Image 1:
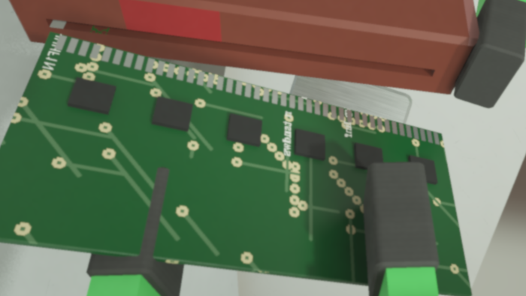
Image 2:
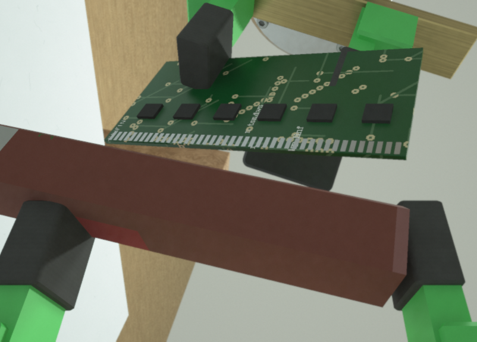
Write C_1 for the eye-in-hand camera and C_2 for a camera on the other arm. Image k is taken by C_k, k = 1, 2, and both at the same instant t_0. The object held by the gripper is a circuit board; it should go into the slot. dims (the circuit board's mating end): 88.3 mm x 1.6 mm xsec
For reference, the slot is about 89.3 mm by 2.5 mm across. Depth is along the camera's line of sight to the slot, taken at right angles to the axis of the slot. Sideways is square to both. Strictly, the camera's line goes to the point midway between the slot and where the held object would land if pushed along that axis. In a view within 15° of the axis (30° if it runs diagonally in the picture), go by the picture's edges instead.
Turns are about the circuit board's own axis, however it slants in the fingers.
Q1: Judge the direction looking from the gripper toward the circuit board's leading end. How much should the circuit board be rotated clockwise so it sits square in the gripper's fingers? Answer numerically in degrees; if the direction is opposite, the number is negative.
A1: -24

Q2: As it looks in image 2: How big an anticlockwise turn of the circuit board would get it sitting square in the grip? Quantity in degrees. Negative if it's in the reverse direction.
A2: -24

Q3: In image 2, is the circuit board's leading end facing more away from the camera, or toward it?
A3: Toward

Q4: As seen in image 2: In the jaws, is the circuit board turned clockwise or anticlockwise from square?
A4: Anticlockwise

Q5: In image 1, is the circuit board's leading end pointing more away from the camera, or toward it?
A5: Away
